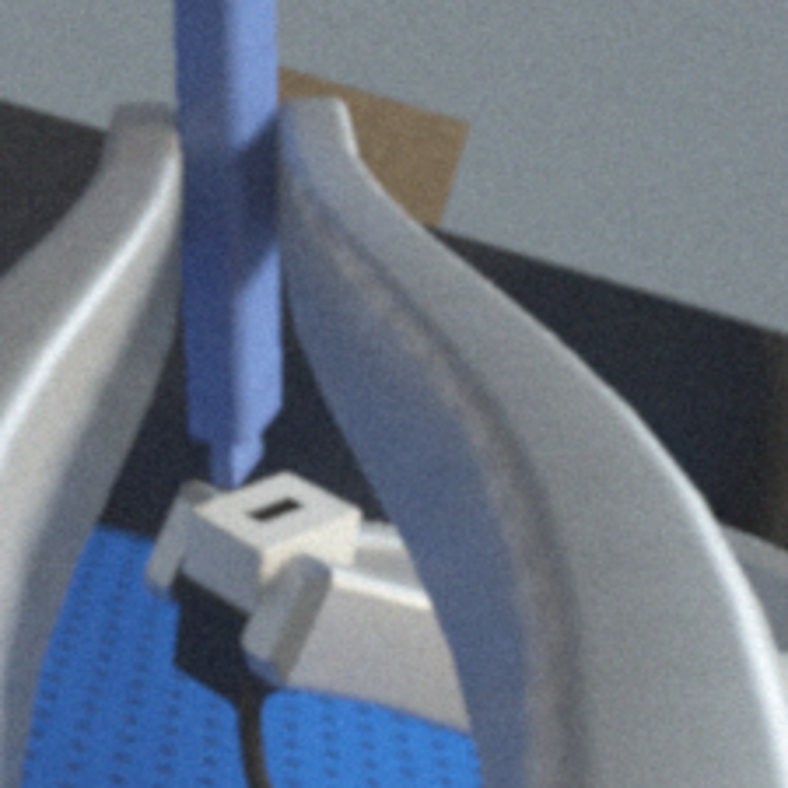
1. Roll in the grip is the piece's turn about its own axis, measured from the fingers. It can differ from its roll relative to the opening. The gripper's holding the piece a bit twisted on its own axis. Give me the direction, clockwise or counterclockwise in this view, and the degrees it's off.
Clockwise, 24.9°
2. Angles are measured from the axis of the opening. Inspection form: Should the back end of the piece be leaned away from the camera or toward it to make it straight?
The back end should be leaned 7.4° away from the camera.
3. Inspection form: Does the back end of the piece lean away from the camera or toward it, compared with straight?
The back end leans 7.4° toward the camera.
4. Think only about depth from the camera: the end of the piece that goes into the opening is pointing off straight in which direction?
Away from the camera
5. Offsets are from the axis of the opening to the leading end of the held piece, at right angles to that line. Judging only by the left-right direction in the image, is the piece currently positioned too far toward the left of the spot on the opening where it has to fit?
Yes
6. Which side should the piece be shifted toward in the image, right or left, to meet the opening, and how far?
Right, 5.4 mm
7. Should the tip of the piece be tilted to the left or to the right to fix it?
The tip should be tilted to the left.
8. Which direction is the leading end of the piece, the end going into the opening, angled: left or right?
right
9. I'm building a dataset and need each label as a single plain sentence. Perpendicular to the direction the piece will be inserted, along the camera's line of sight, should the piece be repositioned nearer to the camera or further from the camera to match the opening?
It should be repositioned nearer to the camera.
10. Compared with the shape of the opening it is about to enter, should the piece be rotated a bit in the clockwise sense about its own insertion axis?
Yes
